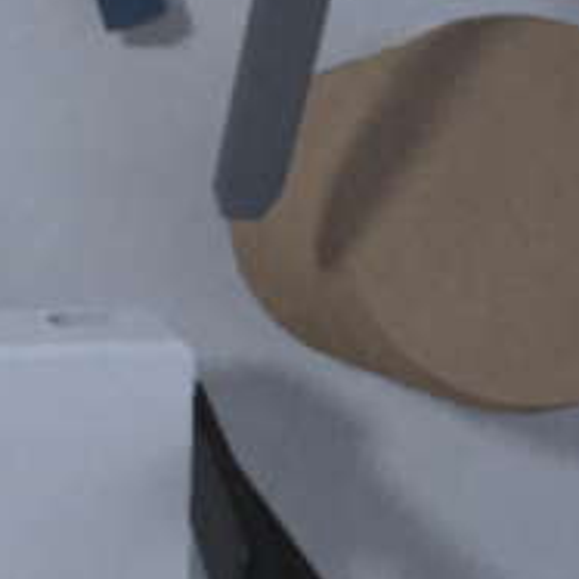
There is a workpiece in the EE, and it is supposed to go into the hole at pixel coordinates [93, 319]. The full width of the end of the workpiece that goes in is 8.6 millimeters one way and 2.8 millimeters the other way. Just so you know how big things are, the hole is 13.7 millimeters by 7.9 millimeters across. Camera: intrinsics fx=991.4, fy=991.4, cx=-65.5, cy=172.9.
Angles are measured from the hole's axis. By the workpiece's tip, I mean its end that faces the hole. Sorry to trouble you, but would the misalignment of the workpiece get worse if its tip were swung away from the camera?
Yes
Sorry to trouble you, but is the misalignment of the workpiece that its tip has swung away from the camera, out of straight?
Yes
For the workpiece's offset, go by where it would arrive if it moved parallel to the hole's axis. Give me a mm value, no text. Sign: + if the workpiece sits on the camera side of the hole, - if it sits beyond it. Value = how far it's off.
21.2
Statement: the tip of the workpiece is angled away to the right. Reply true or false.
false
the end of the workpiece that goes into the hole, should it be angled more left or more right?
right
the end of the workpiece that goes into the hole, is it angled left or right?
left
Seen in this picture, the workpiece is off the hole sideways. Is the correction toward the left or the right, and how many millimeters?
Toward the left, 19.1 mm
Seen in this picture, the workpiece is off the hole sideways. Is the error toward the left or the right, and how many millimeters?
Toward the right, 19.1 mm
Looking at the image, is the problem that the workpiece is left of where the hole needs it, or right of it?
It's right of it.
